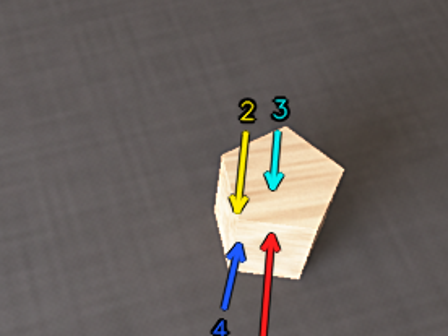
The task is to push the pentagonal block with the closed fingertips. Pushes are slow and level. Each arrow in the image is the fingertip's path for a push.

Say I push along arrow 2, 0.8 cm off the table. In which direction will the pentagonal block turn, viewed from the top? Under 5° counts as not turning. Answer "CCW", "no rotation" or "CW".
CCW

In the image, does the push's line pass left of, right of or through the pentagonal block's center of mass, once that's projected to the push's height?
Left of it

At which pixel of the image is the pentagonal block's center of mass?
(274, 207)

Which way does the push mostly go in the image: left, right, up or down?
down

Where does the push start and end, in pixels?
From (245, 133) to (237, 210)
